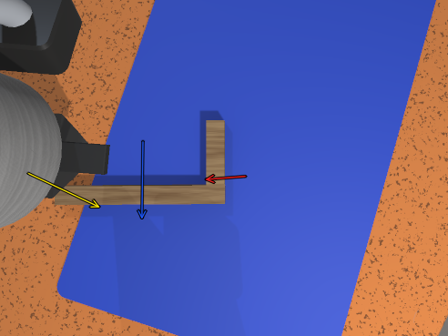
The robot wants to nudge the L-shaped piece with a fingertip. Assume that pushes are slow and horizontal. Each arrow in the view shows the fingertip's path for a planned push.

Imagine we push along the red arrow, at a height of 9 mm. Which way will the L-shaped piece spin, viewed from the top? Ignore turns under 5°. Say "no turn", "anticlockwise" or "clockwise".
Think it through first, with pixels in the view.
The push goes from (245, 176) to (206, 179).
In the view, it goes mostly left.
The center of mass is at (162, 182).
The push's line passes through the center of mass.
Pushing left, through the center of mass, slides it with almost no turn.
Answer: no turn
